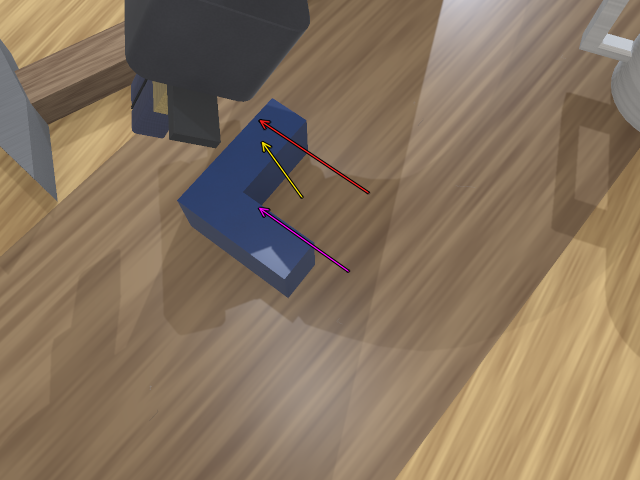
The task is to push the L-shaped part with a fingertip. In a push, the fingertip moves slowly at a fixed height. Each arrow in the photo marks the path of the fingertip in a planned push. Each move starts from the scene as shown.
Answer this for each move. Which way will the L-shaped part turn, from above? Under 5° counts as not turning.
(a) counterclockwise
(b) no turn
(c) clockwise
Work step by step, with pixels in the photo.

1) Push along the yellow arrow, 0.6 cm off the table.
Center of mass: [254, 200]
Path: [301, 197] to [262, 142]
Looking along the push, its line passes 2.5 cm right of the center of mass.
Pushing on the right turns it counterclockwise.
Answer: a

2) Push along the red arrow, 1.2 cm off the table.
Center of mass: [254, 200]
Path: [368, 192] to [260, 120]
Looking along the push, its line passes 4.3 cm right of the center of mass.
Pushing on the right turns it counterclockwise.
Answer: a
